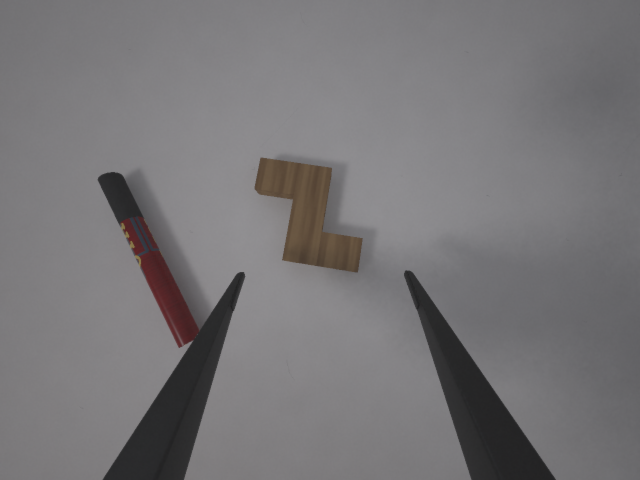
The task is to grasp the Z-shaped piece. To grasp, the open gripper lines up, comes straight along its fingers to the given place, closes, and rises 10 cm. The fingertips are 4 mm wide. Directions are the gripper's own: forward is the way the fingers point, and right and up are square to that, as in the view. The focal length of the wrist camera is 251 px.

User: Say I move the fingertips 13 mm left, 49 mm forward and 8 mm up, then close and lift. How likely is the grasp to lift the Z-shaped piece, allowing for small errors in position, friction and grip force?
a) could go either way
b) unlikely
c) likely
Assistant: c

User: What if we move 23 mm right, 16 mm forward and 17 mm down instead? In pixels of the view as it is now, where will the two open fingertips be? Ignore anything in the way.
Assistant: [288, 274] and [427, 272]

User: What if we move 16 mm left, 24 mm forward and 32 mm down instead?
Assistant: [240, 280] and [367, 279]
